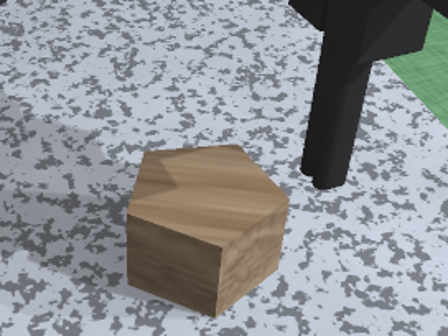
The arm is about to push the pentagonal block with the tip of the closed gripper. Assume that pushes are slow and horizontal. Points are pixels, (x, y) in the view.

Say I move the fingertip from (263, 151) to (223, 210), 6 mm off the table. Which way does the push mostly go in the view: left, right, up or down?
down

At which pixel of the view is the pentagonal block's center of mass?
(201, 225)

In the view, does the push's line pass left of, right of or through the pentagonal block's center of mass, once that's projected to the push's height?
Through it

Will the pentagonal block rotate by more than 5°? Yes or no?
No
